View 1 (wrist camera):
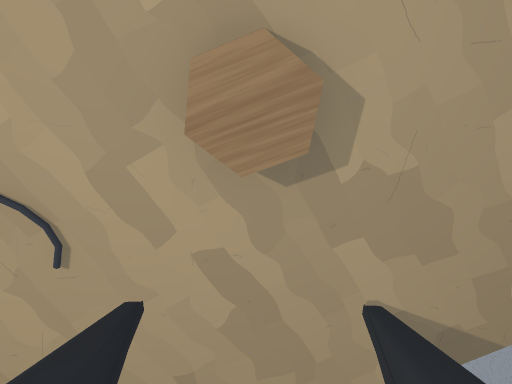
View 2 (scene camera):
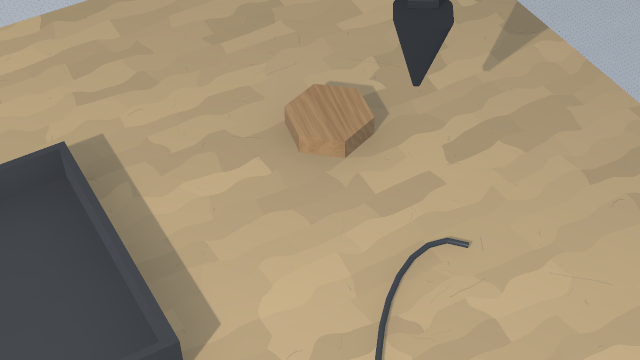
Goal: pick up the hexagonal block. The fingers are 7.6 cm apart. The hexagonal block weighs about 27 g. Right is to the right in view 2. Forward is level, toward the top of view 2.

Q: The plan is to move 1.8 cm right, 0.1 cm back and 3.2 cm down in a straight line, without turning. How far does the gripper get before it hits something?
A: All the way
